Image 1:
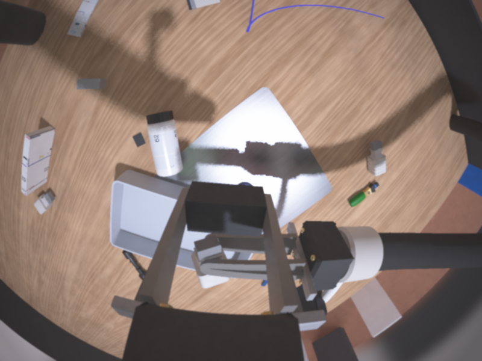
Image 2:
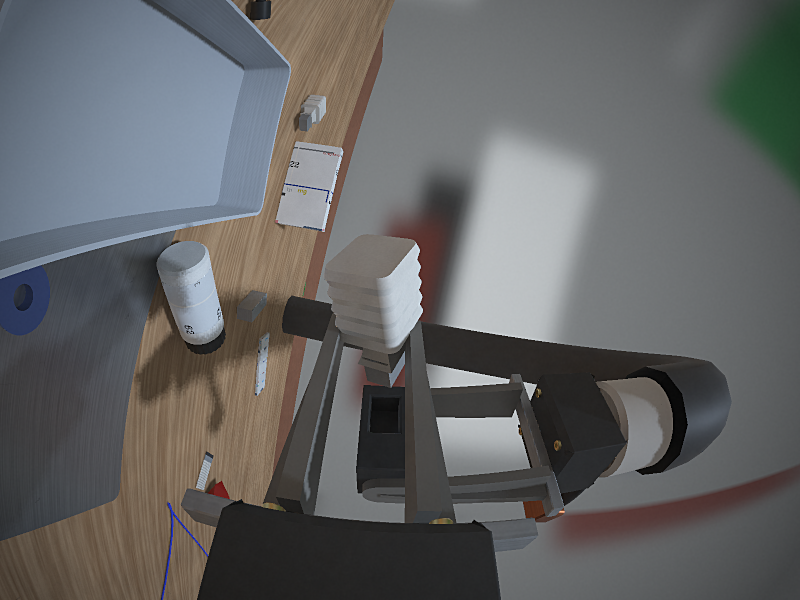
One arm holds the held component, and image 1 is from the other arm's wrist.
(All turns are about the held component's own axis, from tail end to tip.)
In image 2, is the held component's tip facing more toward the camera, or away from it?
away

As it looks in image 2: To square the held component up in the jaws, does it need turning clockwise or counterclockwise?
counterclockwise

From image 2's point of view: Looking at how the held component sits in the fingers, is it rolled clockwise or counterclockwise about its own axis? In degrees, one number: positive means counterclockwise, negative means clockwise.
-23
